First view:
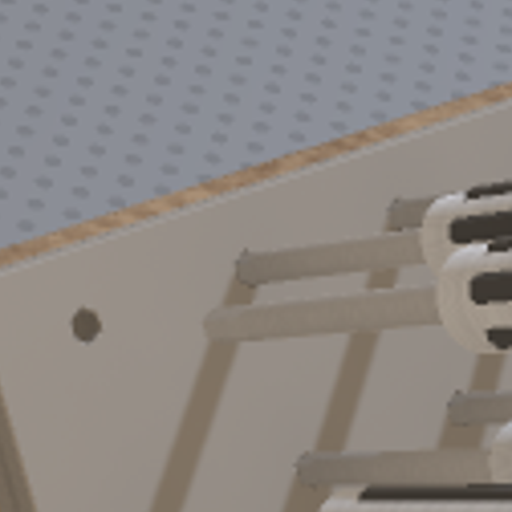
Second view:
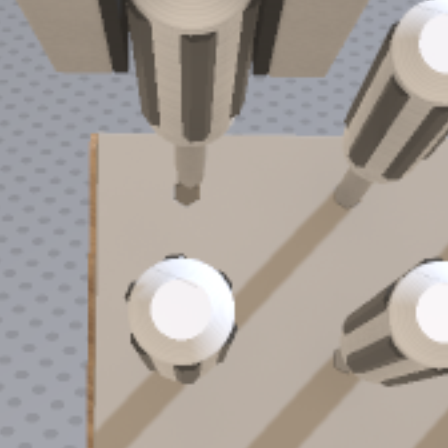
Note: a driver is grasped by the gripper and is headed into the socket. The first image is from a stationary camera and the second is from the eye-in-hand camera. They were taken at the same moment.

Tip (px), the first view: (215, 326)
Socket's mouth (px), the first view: (86, 326)
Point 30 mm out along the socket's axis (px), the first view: (197, 314)
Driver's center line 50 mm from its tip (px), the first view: (441, 303)
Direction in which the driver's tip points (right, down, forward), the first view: [-0.41, 0.18, 0.89]
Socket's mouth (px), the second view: (186, 192)
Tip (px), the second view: (190, 174)
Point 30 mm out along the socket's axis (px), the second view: (185, 164)
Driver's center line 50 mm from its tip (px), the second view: (190, 110)
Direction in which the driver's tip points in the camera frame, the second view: [-0.01, 0.01, 1.00]
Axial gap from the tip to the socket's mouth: 32 mm
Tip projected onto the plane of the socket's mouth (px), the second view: (190, 203)
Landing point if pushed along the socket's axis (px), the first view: (95, 338)
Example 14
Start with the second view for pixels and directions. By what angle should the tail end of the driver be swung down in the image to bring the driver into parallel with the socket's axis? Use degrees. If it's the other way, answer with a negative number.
0
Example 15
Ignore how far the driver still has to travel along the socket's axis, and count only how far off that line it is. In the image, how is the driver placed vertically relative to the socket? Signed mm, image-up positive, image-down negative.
-2 mm
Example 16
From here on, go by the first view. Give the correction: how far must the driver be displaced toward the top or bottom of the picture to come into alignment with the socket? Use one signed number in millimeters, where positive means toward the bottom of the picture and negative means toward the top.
-2 mm
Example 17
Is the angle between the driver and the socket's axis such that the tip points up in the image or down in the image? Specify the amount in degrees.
0°
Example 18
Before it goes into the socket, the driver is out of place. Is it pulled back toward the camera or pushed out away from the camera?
Pushed out
